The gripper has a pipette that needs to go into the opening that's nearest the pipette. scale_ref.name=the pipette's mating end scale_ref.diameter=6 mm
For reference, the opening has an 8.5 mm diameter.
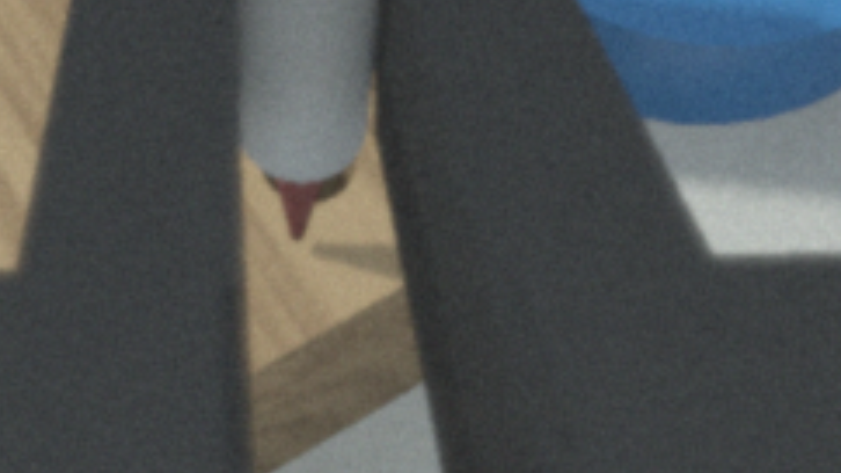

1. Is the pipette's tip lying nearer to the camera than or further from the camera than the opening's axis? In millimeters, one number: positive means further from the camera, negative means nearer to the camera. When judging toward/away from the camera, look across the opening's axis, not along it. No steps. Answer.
-8.3
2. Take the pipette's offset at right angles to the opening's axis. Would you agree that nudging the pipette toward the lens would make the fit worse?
Yes
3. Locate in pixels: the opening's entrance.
(308, 159)
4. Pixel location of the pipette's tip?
(297, 235)
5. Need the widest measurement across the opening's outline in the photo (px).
97
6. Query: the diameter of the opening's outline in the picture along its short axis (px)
87
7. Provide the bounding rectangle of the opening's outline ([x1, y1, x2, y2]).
[260, 116, 356, 203]
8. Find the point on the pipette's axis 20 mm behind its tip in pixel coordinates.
(300, 136)
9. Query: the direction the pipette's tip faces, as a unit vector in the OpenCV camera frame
[0.01, 0.44, 0.90]
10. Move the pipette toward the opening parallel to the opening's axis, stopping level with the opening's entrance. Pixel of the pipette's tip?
(296, 246)
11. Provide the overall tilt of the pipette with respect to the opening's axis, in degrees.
0.0
